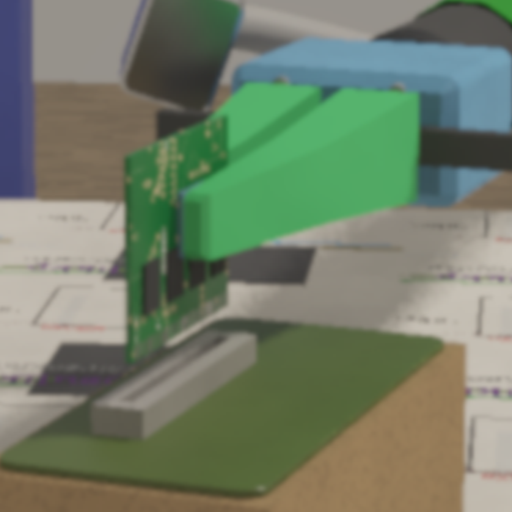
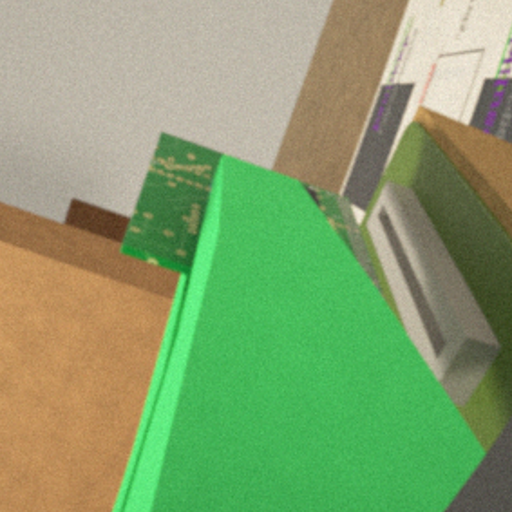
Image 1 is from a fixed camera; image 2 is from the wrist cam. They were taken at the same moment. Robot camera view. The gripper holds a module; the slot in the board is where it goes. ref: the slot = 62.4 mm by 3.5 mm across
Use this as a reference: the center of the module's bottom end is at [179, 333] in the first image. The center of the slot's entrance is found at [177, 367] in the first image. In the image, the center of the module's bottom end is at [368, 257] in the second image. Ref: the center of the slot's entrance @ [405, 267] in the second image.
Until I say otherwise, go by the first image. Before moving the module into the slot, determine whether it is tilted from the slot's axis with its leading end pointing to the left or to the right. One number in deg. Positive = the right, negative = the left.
0
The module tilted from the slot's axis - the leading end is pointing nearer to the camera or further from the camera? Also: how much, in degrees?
0 degrees
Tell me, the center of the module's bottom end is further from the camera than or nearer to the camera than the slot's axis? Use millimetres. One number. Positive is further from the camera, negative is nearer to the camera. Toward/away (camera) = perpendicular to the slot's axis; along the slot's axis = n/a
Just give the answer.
-0.2
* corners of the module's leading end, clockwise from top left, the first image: [127, 362], [221, 306], [227, 306], [133, 363]
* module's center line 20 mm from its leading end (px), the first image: [178, 251]
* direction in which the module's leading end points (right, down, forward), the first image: [0.00, 0.98, 0.19]
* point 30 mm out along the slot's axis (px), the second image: [272, 221]
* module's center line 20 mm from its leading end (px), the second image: [278, 226]
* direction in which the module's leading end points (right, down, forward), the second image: [0.93, 0.32, 0.15]
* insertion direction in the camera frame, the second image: [0.94, 0.32, 0.14]
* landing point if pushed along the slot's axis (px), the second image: [404, 269]
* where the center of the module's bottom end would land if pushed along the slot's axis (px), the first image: [179, 368]
